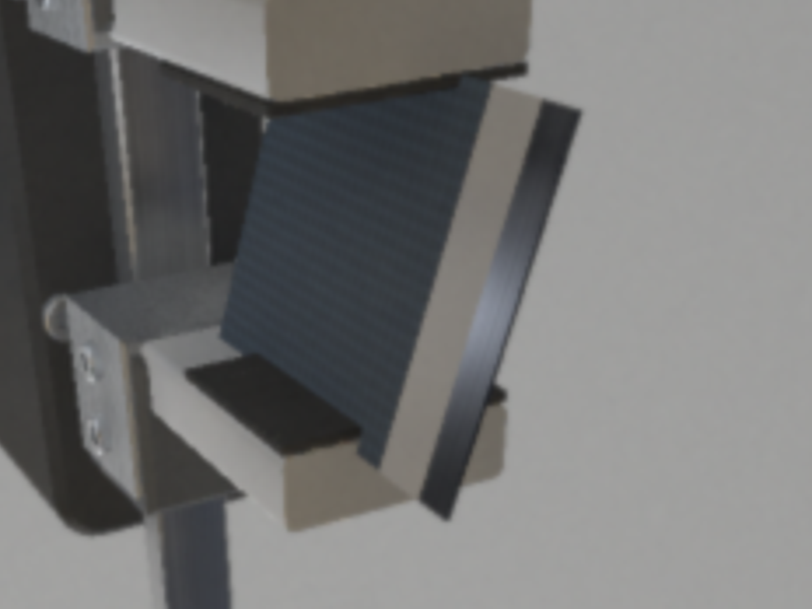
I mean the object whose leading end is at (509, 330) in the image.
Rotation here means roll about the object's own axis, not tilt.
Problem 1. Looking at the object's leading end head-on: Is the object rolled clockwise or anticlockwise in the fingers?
clockwise
